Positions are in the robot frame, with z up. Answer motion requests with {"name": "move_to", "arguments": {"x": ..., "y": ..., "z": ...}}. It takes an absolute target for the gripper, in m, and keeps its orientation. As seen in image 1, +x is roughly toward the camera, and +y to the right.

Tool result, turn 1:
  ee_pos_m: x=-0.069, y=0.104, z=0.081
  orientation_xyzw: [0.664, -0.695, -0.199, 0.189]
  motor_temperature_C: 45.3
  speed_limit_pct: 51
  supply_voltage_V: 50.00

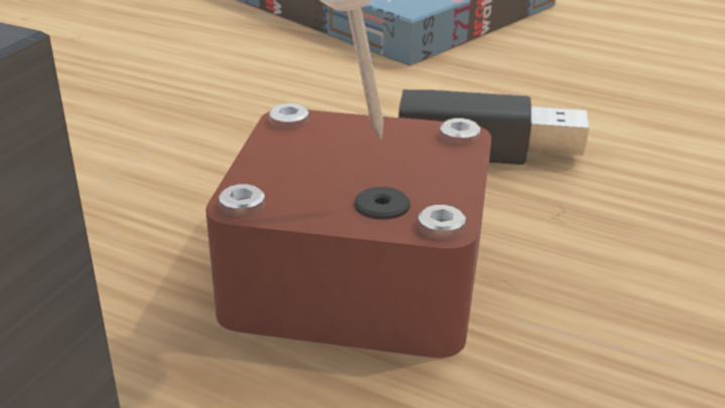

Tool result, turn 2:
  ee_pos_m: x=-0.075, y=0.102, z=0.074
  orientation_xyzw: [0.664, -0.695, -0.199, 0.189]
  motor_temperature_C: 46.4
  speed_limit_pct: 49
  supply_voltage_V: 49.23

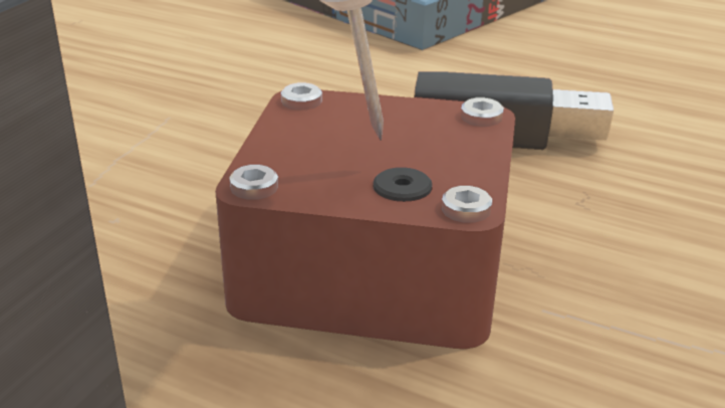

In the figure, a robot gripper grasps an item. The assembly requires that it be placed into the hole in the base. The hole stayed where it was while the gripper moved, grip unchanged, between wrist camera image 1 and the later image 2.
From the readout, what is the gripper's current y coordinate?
0.102 m

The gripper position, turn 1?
x=-0.069, y=0.104, z=0.081
